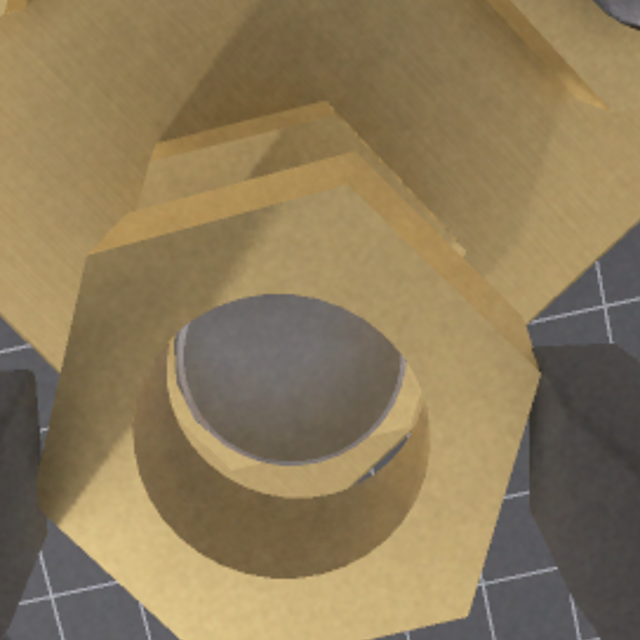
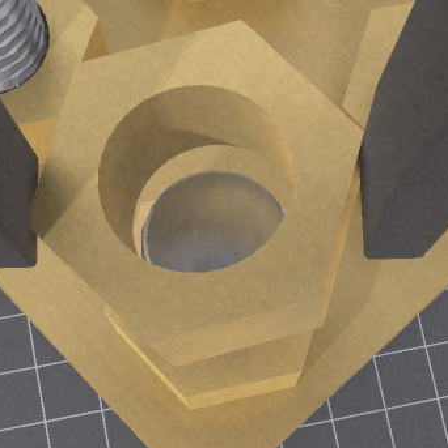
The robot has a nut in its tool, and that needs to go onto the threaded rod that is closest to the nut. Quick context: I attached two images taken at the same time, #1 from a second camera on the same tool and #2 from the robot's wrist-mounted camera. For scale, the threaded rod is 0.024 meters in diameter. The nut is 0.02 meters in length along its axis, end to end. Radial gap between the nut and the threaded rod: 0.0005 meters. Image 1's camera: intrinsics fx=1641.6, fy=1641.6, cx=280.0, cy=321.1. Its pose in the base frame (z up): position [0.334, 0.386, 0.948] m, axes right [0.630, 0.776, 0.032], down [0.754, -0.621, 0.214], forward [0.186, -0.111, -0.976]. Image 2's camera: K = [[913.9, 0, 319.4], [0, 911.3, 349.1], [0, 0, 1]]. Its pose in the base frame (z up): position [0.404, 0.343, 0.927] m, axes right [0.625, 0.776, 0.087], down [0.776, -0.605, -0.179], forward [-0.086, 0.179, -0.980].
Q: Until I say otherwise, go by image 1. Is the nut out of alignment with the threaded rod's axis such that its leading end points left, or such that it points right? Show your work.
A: Leading end at (295, 374)
20 mm back along its center line: (281, 437)
If it were straight, that would be at (305, 433)
The difference has a component of 24.4 px left
At about 11.93 px/mm, that's 24.4 / 11.93 = 2.0 mm
Its tail end leans asin(2.0 / 20) = 6° that way, so its leading end points right
Final answer: Right
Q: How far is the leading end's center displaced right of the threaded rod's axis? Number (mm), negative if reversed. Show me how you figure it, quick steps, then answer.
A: Leading end at (295, 374), threaded rod at (292, 357)
Gap along the axis ≈ 7.0 mm
Pushed straight on, it lands at (292, 357)
Its miss has a component of 0.4 px right
Scale that way ≈ 10.02 px/mm
Offset = 0.4 / 10.02 = 0.0 mm
Final answer: 0.0
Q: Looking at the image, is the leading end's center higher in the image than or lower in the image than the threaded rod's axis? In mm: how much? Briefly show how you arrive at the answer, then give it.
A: Leading end at (295, 374), threaded rod at (292, 357)
Gap along the axis ≈ 7.0 mm
Pushed straight on, it lands at (292, 357)
Its miss has a component of 0.0 px down in the image
Scale that way ≈ 9.74 px/mm
Offset = 0.0 / 9.74 = 0.0 mm
Final answer: 0.0 mm
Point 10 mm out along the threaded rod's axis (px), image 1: (296, 382)
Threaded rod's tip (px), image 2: (217, 238)
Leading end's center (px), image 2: (216, 224)
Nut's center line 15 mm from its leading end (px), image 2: (201, 191)
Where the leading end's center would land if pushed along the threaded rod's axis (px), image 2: (217, 238)
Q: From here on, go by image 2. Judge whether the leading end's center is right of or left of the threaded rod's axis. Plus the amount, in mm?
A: 0.0 mm
